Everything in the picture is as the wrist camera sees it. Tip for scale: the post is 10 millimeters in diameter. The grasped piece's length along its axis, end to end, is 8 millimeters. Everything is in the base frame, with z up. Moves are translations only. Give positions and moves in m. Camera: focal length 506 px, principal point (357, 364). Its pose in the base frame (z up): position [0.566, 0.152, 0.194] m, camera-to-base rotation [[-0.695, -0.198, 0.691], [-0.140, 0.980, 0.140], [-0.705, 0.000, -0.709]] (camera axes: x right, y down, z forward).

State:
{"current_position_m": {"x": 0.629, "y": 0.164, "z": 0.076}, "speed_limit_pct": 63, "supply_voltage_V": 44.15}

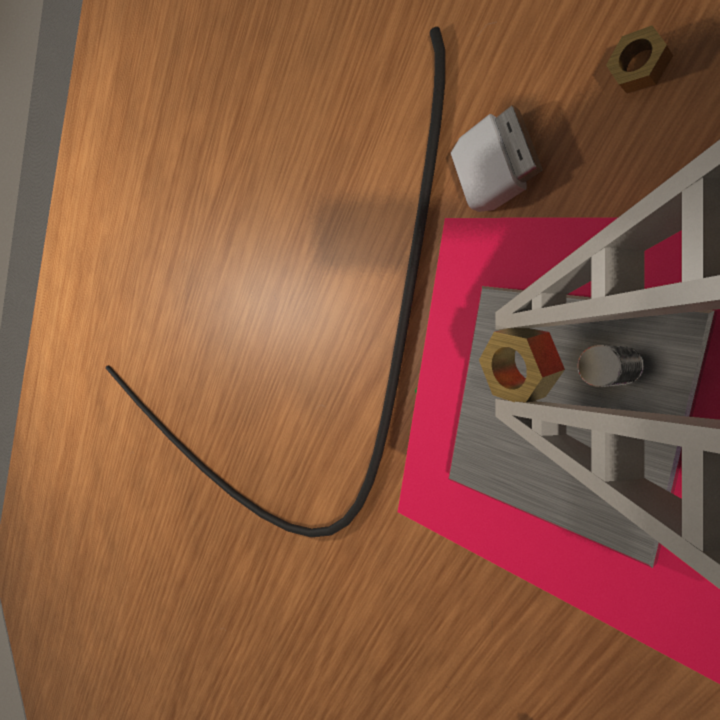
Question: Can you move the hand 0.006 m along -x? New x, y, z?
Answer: {"x": 0.623, "y": 0.164, "z": 0.076}
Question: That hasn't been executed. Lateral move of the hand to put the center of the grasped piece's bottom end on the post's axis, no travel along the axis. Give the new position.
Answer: {"x": 0.615, "y": 0.163, "z": 0.076}
